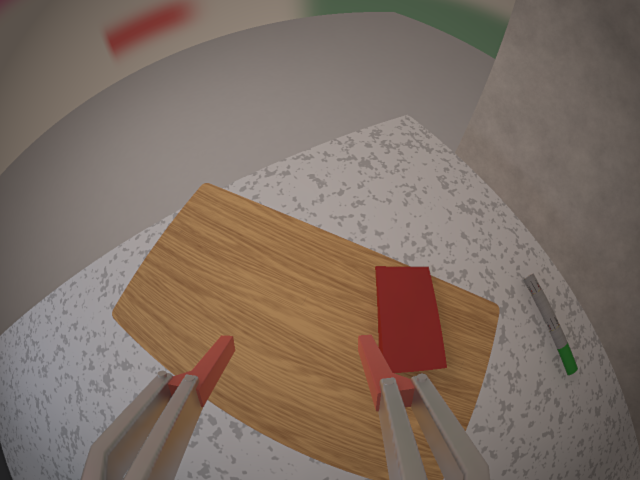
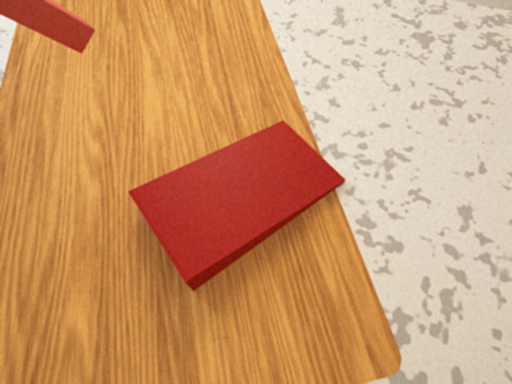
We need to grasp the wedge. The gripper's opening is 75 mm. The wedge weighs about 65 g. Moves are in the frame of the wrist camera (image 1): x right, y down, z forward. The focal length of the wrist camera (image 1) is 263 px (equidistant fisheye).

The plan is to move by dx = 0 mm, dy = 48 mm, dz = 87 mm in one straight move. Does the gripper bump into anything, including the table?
Yes.
